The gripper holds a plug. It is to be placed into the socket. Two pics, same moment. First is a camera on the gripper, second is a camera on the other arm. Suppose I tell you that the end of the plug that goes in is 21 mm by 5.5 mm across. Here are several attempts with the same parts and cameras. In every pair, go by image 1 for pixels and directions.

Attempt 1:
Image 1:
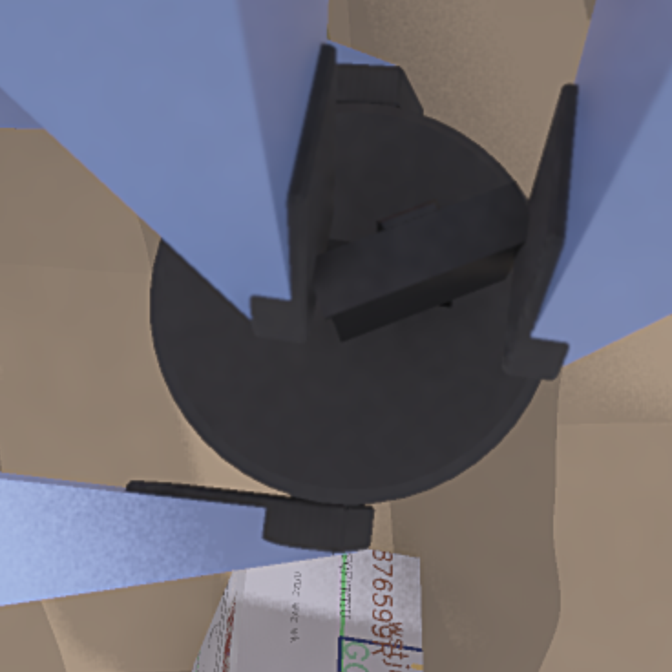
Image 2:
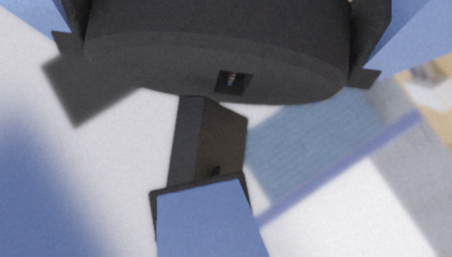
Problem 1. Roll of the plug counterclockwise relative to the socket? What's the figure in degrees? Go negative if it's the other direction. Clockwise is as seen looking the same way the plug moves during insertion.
30.0
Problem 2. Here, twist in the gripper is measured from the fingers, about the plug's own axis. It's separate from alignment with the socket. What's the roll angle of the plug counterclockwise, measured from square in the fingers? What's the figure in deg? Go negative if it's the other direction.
30.0
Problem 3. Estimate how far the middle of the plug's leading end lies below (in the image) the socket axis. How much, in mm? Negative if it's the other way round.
3.0
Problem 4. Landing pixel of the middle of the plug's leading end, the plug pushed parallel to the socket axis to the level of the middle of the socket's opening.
[414, 294]
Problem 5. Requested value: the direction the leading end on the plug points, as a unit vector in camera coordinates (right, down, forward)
[-0.07, 0.17, 0.98]

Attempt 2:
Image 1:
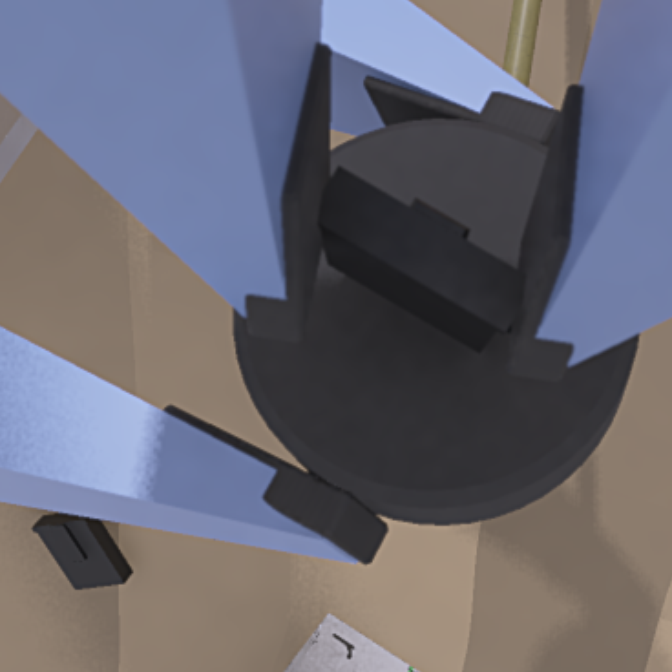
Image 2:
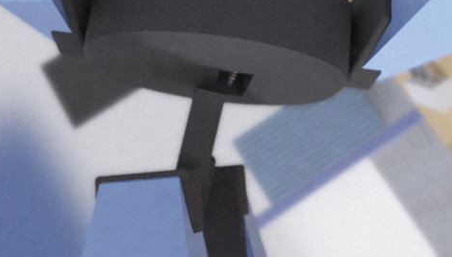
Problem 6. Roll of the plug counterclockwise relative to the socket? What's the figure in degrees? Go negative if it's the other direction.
-0.8
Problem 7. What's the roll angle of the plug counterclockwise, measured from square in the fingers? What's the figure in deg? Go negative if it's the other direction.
-21.8
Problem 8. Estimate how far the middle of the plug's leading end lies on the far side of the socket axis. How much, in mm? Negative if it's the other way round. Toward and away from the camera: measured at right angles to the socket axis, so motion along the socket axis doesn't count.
-1.2
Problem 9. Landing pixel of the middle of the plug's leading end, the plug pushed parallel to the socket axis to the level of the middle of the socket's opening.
[416, 296]
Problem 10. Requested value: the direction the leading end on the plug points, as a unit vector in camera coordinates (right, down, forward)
[-0.07, 0.17, 0.98]

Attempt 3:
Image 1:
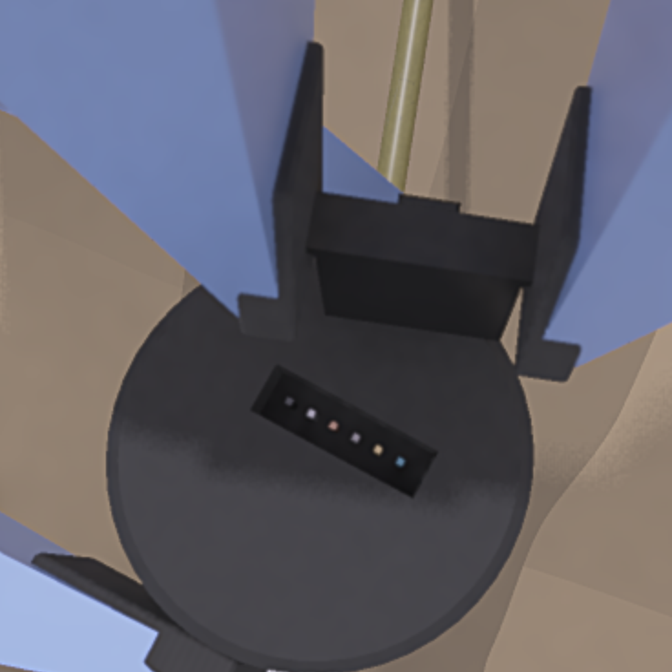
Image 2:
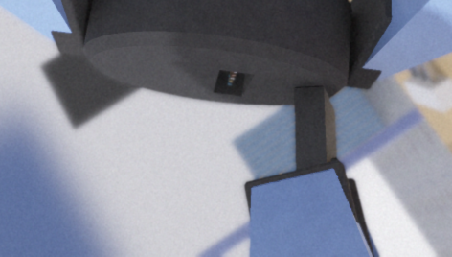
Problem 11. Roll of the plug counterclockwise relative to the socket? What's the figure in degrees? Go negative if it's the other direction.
19.8
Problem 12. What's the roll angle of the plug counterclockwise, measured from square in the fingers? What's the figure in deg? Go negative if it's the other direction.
0.0
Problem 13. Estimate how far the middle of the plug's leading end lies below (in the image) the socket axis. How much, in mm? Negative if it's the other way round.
-14.7
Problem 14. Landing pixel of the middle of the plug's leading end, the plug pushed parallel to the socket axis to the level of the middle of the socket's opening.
[415, 307]
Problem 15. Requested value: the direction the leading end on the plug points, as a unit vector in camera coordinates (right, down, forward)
[-0.07, 0.29, 0.95]

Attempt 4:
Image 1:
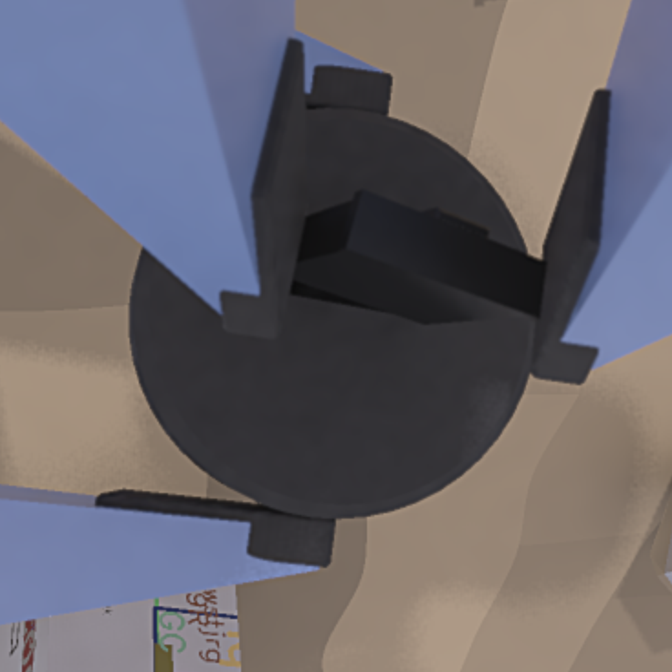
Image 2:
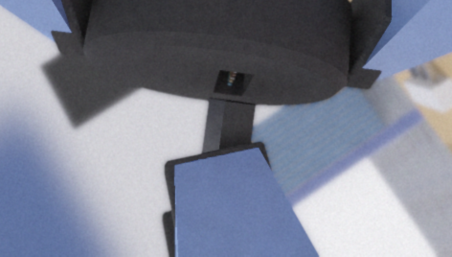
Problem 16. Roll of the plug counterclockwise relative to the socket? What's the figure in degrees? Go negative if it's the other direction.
-6.6
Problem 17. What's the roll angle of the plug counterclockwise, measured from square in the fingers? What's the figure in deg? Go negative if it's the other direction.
-6.7
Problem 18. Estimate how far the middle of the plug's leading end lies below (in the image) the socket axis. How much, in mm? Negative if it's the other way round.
-0.3
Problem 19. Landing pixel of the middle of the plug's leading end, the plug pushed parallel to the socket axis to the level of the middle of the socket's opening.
[346, 279]
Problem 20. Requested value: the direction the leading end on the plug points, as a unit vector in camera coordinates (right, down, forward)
[-0.48, 0.07, 0.88]

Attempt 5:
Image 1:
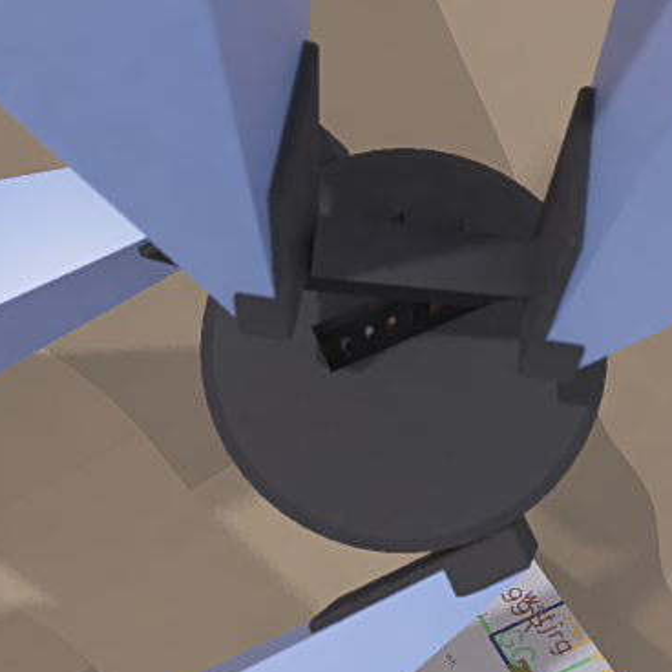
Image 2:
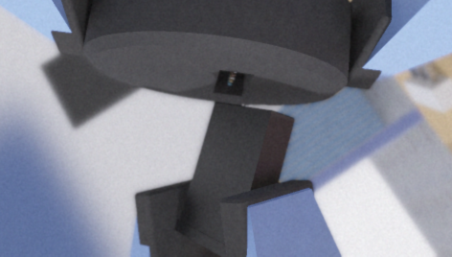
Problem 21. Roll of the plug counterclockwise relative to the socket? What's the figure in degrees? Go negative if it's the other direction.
-28.1
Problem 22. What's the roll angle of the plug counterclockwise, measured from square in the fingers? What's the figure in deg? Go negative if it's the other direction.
3.8
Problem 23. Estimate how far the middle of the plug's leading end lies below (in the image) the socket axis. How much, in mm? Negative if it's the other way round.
-4.0
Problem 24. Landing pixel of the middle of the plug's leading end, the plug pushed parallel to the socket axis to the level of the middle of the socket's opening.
[387, 281]
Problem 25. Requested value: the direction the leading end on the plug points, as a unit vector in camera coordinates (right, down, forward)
[-0.23, 0.07, 0.97]
